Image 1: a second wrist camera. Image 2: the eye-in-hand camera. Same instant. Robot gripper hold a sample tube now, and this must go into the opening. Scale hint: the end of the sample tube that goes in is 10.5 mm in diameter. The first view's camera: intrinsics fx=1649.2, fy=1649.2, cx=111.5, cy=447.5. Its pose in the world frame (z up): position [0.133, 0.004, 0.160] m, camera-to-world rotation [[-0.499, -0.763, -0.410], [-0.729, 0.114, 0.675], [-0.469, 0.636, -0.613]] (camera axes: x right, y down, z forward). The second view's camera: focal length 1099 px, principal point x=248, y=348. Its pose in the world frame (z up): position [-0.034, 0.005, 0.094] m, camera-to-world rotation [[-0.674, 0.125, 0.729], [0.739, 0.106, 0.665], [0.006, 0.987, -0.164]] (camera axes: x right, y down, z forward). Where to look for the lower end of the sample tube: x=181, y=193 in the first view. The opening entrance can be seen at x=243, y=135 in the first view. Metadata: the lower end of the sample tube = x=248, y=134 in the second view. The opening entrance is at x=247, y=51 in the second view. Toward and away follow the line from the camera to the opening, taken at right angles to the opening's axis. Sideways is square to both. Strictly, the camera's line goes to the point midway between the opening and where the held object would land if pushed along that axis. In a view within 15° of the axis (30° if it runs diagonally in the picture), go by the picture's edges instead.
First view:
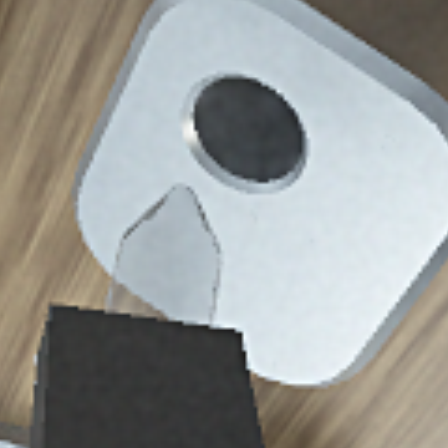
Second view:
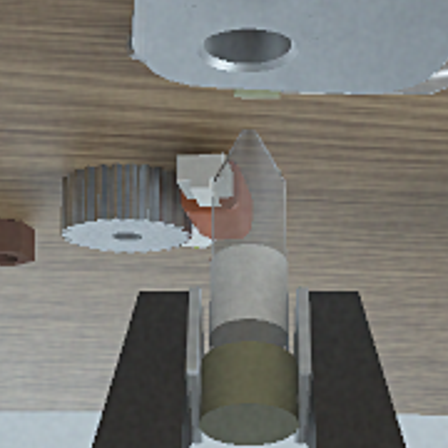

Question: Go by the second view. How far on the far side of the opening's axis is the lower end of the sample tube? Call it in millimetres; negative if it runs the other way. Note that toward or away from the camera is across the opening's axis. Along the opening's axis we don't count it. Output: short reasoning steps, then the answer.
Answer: The second view: leading end at x=248, y=134, opening at x=247, y=51
The first view: leading end at x=181, y=193, opening at x=243, y=135
Let g be the gap along the axis, d the offset away from the second view's camera, and s the offset to the right in the second view
s ≈ 0.1 mm
In the second view it looks 11.8 mm out along the axis: 0.91 g + 0.42 d = 11.8
In the first view it looks -1.1 mm across the axis (right is positive): -0.96 d + 0.26 s = -1.1
Solving: g = 12.4 mm, d = 1.2 mm
Answer: 1.2

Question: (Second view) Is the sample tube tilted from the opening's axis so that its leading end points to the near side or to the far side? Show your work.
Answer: If it were straight, the sample tube would be seen about 70° from end-on
It's seen about 50° from end-on
Its rear end leans 70 - 50 = 20° to the near side, so its leading end points to the far side
Answer: far side

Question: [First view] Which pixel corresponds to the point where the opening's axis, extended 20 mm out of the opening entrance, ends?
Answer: x=159, y=239

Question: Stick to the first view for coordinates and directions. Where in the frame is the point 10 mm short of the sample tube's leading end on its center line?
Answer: x=169, y=260

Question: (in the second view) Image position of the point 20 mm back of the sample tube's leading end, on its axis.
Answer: x=248, y=247

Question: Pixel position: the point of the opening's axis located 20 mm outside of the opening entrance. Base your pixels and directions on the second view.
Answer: x=248, y=181

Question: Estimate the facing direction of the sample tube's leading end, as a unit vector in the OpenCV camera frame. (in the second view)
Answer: [0.00, -0.87, 0.49]

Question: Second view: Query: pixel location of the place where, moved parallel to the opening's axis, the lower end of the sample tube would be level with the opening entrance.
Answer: x=248, y=55

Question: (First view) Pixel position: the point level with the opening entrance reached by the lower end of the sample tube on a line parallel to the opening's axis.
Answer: x=233, y=130
